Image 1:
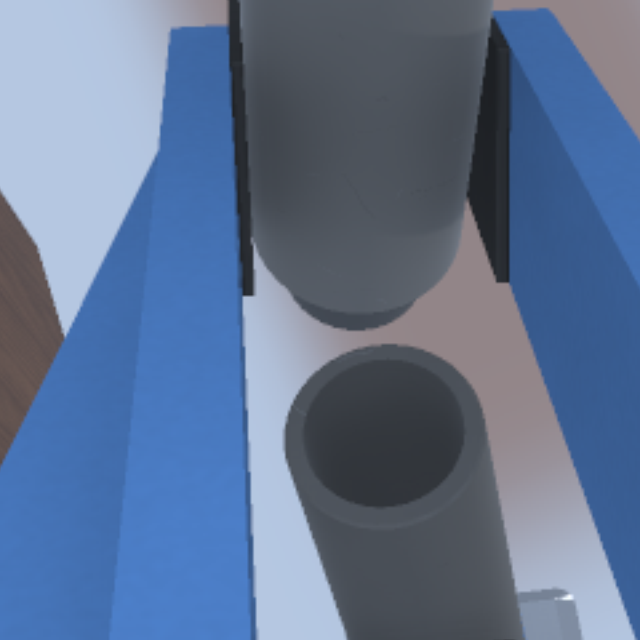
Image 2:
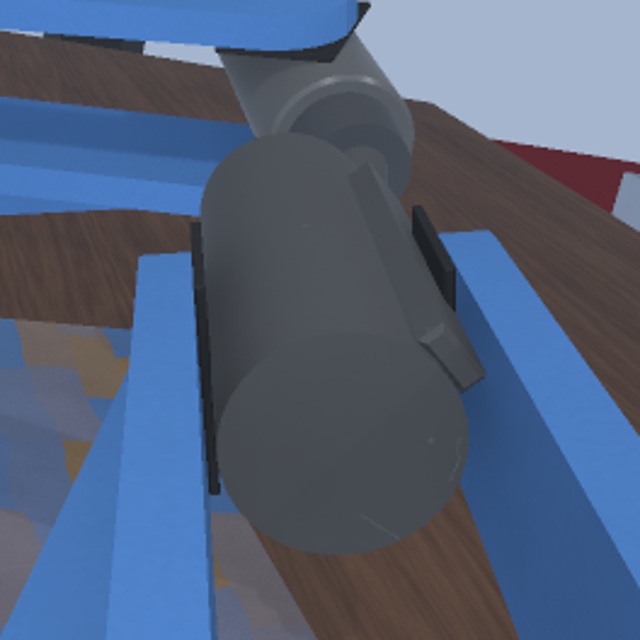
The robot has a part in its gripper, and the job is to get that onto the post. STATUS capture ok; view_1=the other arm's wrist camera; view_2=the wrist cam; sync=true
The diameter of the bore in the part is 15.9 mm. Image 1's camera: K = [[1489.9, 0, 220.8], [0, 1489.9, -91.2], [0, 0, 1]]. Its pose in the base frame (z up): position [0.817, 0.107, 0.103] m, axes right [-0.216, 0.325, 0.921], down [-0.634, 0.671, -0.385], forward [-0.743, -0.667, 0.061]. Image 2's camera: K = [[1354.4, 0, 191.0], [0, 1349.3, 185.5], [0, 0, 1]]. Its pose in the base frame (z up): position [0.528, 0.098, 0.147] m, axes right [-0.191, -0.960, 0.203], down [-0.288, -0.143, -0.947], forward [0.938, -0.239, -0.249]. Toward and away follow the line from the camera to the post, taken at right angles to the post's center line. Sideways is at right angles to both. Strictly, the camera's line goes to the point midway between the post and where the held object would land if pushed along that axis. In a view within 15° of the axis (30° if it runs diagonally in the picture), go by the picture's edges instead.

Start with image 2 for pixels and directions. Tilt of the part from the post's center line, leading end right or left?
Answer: Right

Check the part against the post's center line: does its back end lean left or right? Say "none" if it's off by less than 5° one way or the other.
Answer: none

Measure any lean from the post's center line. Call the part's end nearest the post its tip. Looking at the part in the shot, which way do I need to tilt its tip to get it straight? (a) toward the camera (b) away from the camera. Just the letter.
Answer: a

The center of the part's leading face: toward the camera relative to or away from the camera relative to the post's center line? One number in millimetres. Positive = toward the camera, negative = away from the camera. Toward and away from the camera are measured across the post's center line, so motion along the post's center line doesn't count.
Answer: 6.4

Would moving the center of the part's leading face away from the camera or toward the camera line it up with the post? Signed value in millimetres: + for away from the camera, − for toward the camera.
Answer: 6.4
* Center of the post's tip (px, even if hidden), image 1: [352, 293]
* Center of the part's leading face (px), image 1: [383, 430]
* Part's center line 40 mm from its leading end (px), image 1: [432, 619]
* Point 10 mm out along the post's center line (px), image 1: [350, 341]
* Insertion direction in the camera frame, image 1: [-0.04, -0.69, -0.72]
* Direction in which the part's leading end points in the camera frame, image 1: [-0.21, -0.76, -0.62]
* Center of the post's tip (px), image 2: [369, 193]
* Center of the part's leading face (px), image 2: [284, 213]
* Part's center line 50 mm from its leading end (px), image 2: [336, 420]
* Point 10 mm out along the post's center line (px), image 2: [392, 233]
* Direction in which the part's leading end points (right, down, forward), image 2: [-0.02, -0.32, 0.95]
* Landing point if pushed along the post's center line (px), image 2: [274, 190]
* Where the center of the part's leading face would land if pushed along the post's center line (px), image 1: [385, 403]

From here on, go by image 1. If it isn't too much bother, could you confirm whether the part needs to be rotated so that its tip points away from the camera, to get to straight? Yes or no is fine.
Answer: No

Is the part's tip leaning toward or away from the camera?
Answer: It's leaning away from the camera.
